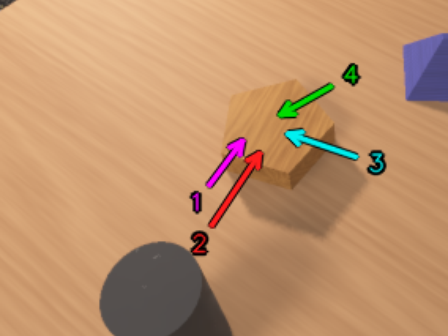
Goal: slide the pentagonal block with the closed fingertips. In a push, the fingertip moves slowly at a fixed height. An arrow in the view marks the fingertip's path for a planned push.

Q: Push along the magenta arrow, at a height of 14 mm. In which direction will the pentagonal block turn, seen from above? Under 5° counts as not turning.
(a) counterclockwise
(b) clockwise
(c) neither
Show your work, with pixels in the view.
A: The push goes from (209, 185) to (242, 140).
In the view, it goes mostly up.
The center of mass is at (276, 132).
The push's line passes left of the center of mass.
Pushing up, left of the center of mass, turns it clockwise.
Answer: b
